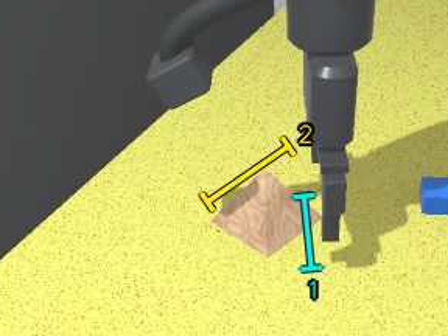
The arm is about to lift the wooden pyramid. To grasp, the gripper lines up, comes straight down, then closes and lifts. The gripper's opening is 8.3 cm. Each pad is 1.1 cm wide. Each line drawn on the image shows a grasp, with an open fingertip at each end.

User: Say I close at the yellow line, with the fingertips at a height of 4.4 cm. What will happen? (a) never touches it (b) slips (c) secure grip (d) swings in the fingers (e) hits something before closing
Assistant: a
